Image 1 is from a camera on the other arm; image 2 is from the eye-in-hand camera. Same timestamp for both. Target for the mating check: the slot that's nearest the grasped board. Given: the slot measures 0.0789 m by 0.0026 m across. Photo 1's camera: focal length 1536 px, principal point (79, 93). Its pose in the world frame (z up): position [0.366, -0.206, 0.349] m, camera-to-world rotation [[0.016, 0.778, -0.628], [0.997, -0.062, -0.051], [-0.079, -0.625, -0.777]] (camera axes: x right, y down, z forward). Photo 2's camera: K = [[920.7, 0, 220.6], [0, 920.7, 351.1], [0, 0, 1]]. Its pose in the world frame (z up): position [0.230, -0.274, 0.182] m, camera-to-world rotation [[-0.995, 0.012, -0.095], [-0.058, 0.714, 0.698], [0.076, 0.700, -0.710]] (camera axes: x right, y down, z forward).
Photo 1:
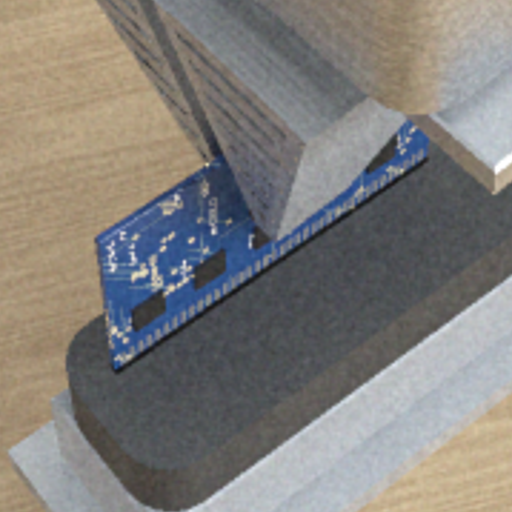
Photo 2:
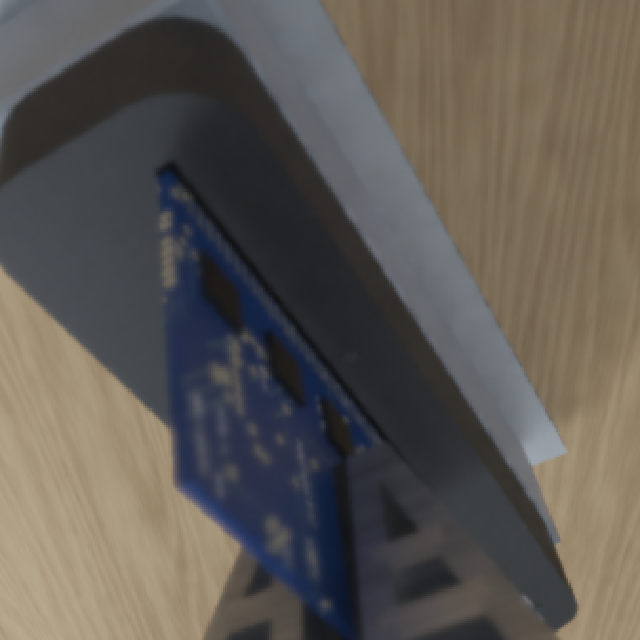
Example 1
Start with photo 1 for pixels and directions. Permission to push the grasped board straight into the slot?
Yes. It's lined up and straight, so guide it straight in.
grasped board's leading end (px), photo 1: (274, 256)
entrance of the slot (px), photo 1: (275, 258)
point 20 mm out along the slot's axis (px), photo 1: (278, 199)
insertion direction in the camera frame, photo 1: [0.08, 0.63, 0.78]
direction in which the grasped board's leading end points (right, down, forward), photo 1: [0.08, 0.63, 0.78]
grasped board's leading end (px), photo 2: (322, 373)
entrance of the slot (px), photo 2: (322, 367)
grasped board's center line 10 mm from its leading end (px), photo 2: (335, 428)
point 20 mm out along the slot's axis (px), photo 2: (347, 484)
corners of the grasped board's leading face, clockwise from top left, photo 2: (166, 187), (178, 180), (430, 501), (421, 504)
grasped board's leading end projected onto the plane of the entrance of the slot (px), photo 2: (321, 366)
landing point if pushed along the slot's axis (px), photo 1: (274, 259)
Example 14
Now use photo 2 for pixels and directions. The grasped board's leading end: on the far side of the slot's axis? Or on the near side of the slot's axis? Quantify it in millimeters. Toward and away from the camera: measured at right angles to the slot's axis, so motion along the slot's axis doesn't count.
0.3 mm to the near side
